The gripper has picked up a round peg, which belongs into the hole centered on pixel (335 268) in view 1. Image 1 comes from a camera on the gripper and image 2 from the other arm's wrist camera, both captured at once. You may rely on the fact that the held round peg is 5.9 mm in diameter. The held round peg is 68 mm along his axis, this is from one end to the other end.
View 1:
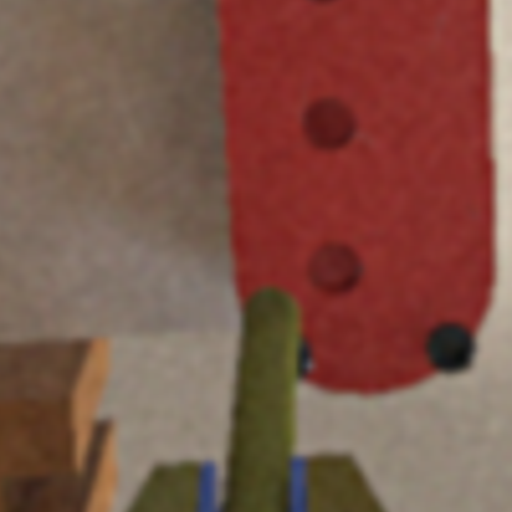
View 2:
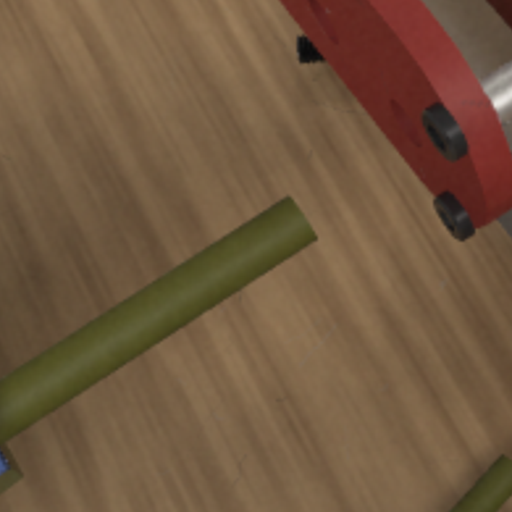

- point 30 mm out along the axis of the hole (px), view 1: [345, 377]
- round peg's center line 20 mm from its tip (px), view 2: [147, 317]
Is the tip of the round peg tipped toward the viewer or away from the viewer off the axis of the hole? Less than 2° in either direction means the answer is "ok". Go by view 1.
ok
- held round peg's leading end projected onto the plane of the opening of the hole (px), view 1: [270, 267]
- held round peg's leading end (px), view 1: [270, 314]
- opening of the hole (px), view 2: [405, 123]
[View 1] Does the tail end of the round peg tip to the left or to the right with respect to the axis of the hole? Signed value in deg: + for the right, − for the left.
-1
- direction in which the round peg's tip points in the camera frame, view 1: [-0.02, -0.21, 0.98]
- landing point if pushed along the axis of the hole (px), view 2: [408, 151]
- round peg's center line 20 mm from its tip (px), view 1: [265, 394]
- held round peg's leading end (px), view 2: [303, 217]
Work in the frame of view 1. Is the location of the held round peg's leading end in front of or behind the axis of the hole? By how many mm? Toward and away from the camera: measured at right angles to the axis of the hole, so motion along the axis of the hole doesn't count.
1 mm in front
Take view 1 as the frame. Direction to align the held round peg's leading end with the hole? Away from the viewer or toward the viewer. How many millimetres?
1 mm away
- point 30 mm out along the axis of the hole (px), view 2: [164, 273]
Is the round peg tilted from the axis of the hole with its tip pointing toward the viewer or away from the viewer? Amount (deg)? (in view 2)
1° toward
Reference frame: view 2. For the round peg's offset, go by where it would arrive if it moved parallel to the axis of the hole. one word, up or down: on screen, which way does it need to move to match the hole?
up
